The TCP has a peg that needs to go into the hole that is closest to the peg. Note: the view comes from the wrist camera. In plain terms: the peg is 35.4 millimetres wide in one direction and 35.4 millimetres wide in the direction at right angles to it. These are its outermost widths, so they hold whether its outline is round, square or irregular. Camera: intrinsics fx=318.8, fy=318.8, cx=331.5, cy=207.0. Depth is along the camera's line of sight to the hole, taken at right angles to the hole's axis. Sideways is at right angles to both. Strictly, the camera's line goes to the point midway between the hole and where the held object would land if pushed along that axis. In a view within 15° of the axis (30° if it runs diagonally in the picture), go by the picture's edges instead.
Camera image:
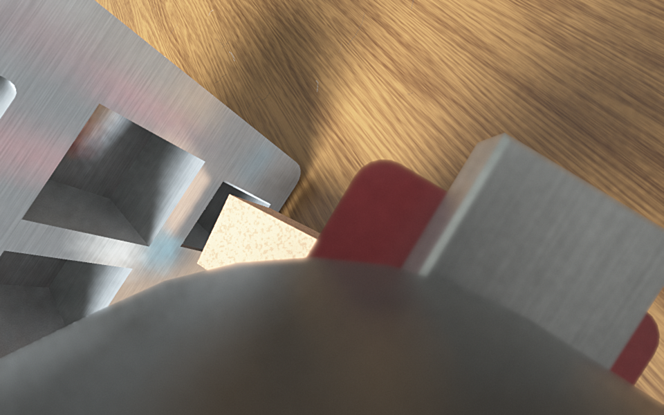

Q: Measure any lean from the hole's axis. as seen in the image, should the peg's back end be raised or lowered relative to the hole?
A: it should be lowered.
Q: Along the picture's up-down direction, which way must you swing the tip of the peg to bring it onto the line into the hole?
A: Upward
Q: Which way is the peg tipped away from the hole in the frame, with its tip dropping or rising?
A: dropping
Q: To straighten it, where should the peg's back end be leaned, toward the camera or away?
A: It should be leaned toward the camera.
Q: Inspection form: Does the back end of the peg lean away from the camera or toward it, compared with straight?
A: The back end leans 5° away from the camera.
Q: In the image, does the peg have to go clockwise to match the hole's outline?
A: Yes.
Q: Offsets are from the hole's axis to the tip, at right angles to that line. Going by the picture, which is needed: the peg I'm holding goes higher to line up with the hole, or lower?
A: higher
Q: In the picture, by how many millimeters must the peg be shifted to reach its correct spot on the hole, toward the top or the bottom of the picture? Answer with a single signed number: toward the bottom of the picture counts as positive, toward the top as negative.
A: -1 mm
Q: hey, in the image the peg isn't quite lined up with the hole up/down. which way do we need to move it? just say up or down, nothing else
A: up
